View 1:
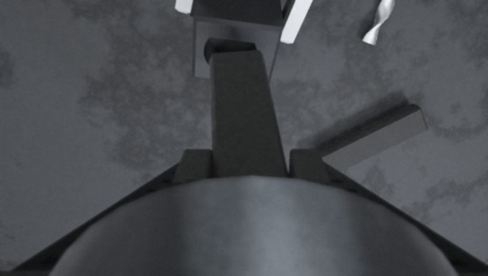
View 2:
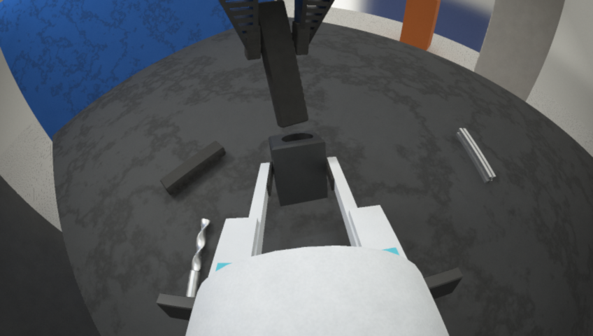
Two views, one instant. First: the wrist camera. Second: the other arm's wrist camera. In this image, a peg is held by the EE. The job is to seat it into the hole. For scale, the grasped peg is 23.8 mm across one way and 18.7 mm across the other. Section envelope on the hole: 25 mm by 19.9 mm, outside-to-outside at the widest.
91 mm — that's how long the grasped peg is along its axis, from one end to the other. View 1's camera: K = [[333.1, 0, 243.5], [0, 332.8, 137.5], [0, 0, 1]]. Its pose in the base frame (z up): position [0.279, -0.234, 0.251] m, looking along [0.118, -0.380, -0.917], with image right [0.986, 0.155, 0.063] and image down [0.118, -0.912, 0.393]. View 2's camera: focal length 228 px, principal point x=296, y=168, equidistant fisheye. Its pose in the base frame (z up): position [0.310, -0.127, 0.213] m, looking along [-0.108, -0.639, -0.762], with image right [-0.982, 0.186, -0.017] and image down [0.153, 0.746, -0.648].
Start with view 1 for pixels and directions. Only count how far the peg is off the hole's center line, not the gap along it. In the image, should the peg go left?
Yes
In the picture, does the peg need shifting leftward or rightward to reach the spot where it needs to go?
It needs shifting leftward.
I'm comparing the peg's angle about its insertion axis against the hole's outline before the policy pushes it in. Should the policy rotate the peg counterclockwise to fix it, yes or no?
No.
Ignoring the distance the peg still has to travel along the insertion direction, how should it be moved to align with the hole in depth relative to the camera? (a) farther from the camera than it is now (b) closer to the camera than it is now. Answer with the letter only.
a
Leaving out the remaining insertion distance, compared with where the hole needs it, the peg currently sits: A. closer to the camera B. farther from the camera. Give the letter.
A
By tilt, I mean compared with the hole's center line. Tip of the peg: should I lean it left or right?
Right.
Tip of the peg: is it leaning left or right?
Left.
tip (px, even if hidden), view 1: x=236, y=63
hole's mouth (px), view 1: x=230, y=53
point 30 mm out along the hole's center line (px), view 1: x=227, y=97
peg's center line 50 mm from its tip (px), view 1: x=247, y=155
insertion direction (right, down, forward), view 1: [0.01, -0.75, 0.66]
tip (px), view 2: x=293, y=123
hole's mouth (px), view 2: x=297, y=137
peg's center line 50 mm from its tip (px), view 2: x=279, y=56
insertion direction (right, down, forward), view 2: [0.10, 0.91, 0.41]
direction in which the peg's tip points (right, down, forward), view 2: [0.20, 0.89, 0.41]
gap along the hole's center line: 13.0 mm
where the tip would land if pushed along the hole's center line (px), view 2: x=295, y=139
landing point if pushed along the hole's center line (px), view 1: x=237, y=46
